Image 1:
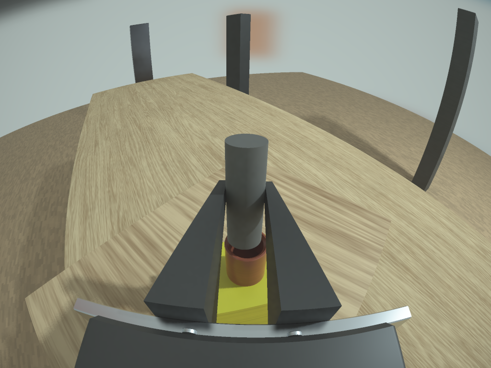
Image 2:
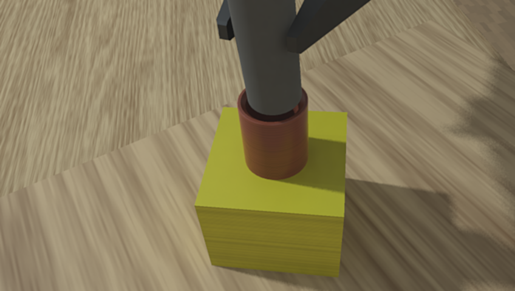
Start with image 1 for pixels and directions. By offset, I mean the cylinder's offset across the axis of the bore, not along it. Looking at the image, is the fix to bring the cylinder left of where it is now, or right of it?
The fix is to bring it right.
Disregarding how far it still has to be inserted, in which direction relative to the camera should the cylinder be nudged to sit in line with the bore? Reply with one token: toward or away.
toward
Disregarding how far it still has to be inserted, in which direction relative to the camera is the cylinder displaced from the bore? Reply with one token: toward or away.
away
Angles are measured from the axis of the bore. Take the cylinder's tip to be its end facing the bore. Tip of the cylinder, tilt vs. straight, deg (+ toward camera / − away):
7°
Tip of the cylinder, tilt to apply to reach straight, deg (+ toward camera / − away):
-7°
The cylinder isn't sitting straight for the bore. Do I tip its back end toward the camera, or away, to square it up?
Toward
